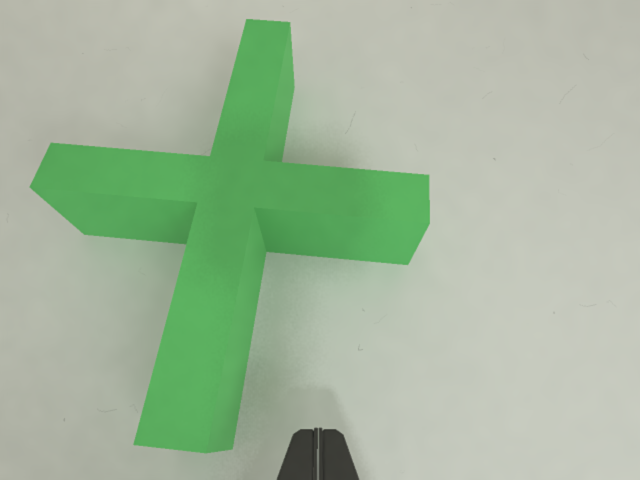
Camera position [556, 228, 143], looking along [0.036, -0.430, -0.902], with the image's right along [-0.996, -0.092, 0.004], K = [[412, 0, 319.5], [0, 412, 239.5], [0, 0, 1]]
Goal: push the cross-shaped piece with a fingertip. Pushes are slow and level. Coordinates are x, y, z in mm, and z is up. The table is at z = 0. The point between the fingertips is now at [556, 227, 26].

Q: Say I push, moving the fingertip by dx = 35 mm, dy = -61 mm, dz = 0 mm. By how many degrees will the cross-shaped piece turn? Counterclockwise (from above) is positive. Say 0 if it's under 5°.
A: -14

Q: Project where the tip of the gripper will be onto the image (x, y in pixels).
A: [226, 217]

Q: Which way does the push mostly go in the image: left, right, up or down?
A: up
